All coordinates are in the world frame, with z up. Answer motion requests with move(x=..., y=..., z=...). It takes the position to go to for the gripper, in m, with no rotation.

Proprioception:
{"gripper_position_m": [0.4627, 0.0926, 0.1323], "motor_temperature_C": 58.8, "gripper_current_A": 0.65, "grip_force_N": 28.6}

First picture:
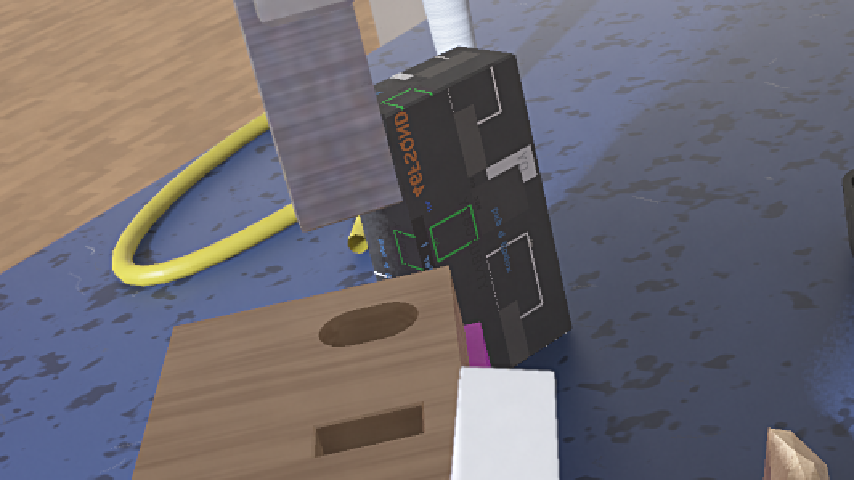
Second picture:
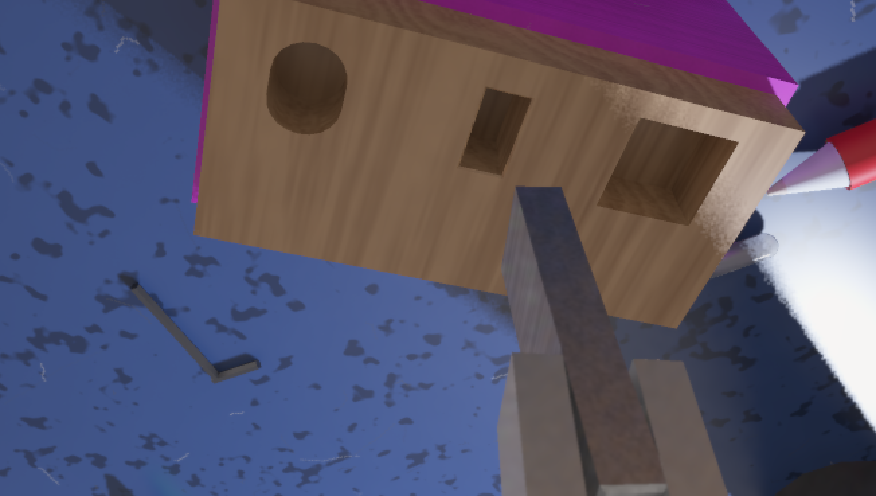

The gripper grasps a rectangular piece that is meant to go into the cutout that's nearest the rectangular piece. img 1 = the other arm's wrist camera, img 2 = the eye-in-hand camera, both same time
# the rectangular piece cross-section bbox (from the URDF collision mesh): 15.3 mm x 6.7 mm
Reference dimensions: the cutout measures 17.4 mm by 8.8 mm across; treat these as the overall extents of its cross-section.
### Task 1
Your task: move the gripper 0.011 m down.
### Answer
move(x=0.4627, y=0.0926, z=0.1213)
